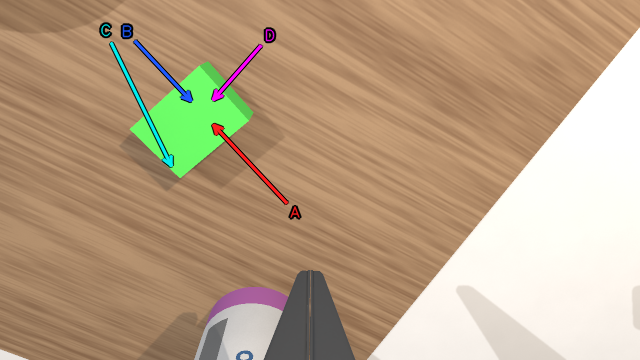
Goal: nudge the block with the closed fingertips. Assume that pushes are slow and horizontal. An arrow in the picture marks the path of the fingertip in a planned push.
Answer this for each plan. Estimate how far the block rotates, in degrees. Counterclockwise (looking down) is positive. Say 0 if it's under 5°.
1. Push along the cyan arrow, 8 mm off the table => 49
